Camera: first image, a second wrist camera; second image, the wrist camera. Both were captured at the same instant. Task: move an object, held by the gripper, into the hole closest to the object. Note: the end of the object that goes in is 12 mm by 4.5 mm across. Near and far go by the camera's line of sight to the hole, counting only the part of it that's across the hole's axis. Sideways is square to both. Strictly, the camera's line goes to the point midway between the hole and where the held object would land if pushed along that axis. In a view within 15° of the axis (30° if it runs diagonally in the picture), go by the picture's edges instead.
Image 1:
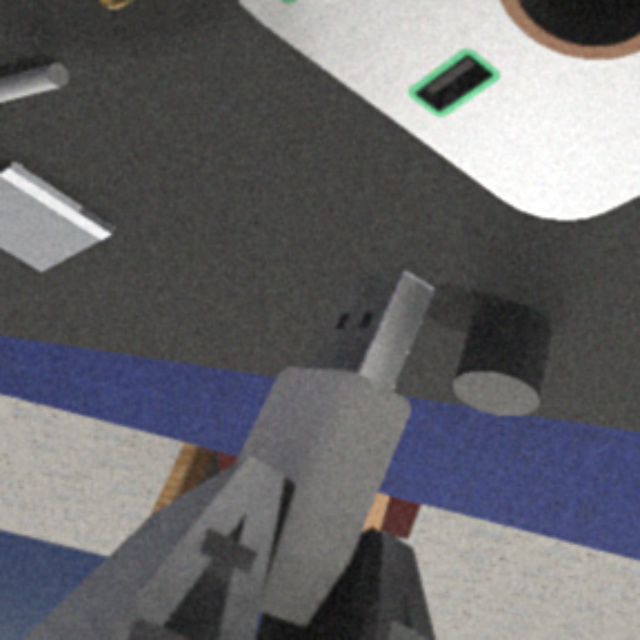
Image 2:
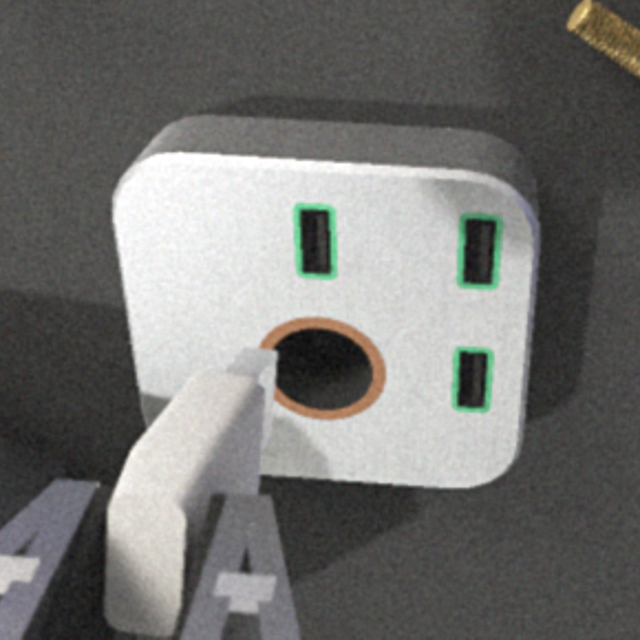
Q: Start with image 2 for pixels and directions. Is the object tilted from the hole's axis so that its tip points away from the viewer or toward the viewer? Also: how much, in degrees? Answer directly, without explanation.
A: away, 13.9 degrees
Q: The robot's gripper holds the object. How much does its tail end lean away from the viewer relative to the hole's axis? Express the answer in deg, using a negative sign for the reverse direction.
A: -13.9
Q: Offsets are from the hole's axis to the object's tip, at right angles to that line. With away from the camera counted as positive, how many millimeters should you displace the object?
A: -1.2 mm
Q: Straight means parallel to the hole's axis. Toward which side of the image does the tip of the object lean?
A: Right
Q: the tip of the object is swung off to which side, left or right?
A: right
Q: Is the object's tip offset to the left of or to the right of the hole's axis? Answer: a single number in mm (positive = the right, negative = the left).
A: -0.4
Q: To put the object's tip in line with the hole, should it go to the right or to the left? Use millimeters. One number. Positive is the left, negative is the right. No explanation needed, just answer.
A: -0.4
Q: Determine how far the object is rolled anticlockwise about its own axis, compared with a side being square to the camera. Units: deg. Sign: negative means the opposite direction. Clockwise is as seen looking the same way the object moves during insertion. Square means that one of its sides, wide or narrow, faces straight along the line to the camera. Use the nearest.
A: 26.6
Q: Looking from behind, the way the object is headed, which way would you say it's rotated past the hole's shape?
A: Clockwise.
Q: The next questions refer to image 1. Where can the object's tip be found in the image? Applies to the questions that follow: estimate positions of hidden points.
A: (392, 282)
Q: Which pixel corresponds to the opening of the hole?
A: (453, 84)
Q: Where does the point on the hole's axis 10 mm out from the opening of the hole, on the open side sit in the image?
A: (434, 136)
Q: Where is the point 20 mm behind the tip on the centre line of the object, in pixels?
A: (311, 460)
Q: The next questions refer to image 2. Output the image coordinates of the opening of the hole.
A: (315, 242)
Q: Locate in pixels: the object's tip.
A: (257, 391)
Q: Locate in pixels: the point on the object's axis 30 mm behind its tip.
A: (159, 544)
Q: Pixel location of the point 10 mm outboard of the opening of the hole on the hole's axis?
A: (302, 278)
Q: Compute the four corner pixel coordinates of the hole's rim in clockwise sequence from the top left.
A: (298, 207), (329, 209), (331, 275), (301, 273)
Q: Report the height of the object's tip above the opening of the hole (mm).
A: 32.9 mm
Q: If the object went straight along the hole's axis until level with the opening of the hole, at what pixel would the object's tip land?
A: (310, 247)
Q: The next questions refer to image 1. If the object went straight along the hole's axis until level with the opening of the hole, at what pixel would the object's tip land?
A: (462, 84)
